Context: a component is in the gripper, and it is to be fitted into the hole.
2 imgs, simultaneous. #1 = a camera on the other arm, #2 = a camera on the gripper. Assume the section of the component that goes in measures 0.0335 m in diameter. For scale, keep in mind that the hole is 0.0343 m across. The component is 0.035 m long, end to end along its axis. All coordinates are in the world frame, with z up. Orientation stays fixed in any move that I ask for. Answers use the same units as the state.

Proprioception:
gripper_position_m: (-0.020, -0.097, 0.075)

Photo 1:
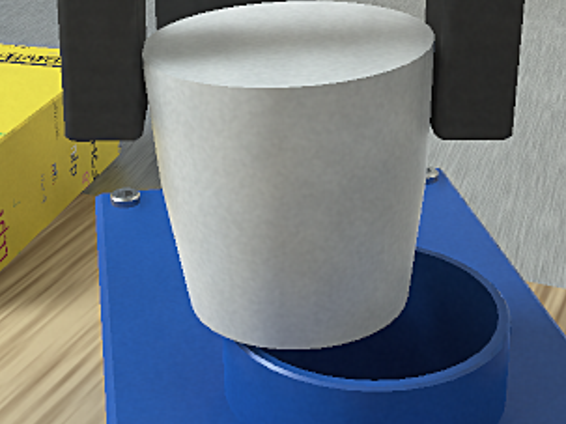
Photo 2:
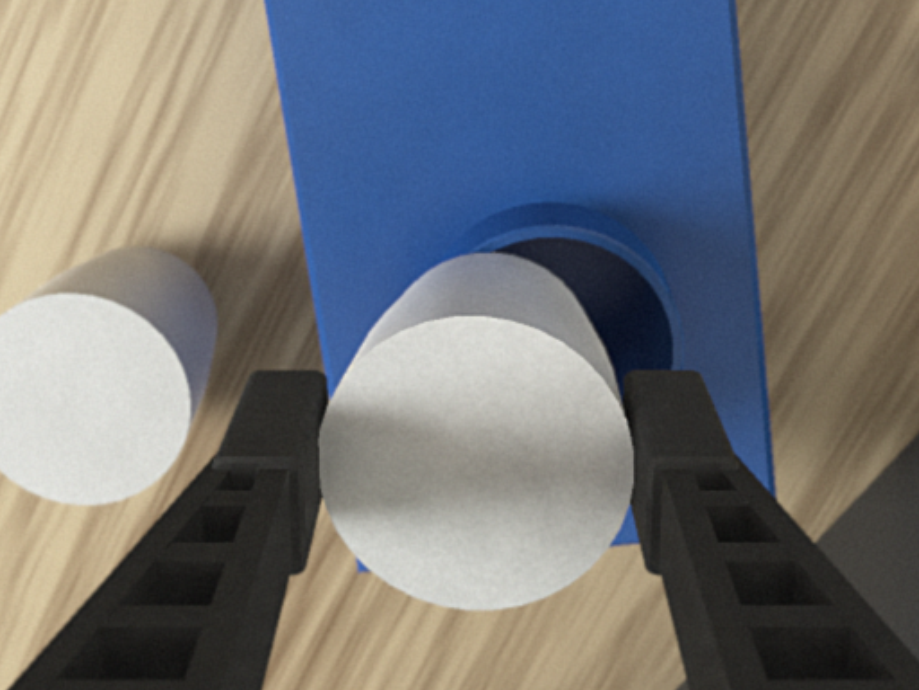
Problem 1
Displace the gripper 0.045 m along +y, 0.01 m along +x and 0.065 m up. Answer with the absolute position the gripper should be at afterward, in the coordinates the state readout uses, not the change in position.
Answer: (-0.010, -0.052, 0.140)
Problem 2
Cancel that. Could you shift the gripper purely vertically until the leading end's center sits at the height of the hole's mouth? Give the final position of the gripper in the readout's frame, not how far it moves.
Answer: (-0.020, -0.097, 0.073)
